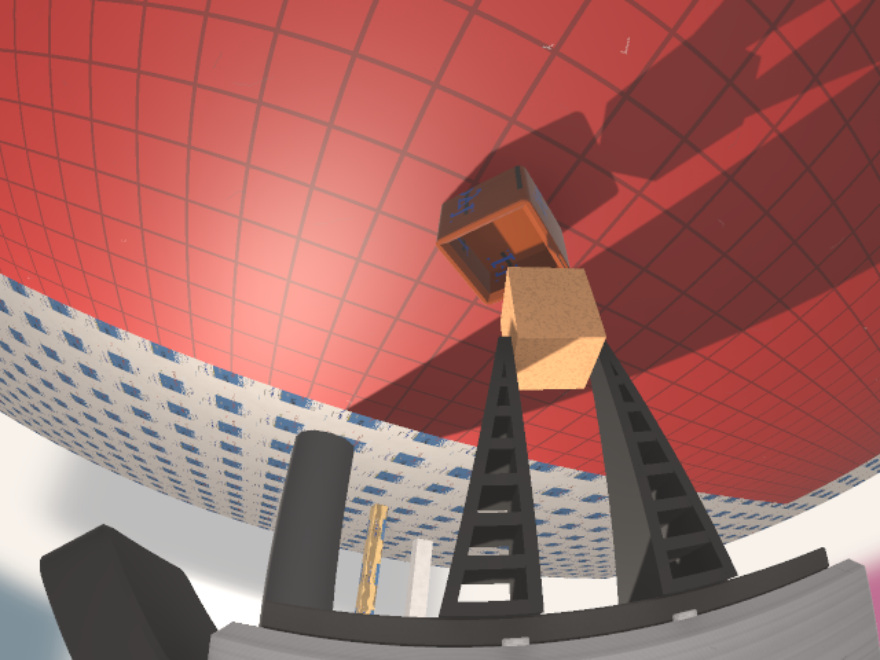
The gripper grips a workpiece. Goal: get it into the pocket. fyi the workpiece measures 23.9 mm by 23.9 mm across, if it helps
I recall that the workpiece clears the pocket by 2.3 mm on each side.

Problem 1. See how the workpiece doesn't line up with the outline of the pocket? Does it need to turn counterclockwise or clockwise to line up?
counterclockwise
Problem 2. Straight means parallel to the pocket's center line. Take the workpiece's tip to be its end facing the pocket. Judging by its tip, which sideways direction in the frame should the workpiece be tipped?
Right
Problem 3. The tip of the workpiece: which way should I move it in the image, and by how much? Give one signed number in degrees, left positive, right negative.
-4°
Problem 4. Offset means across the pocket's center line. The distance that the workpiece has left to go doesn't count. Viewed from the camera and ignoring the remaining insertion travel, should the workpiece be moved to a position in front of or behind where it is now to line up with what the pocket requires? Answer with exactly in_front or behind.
in_front
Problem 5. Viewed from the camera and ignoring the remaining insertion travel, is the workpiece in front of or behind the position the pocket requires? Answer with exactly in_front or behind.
behind
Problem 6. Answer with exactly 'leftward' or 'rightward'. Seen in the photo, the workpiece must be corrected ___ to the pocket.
leftward
